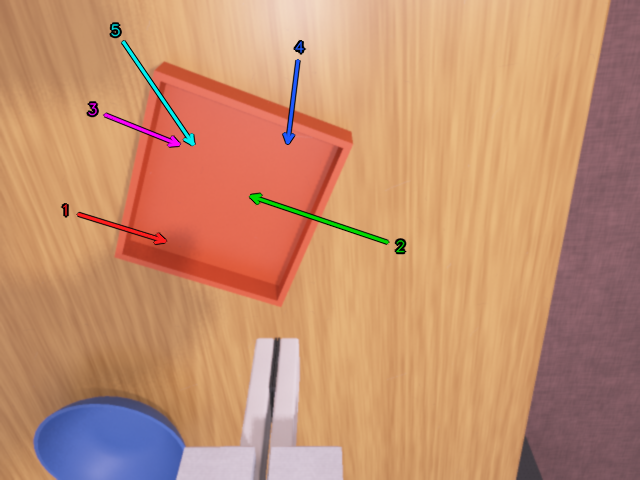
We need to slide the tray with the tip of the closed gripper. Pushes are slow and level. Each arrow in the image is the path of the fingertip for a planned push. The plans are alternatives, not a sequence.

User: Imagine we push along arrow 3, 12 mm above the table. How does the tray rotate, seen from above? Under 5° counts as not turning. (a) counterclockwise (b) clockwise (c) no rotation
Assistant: b

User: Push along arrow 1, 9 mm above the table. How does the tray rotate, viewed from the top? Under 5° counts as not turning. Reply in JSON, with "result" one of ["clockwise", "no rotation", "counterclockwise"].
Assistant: {"result": "counterclockwise"}

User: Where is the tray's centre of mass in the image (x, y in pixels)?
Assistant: (229, 193)
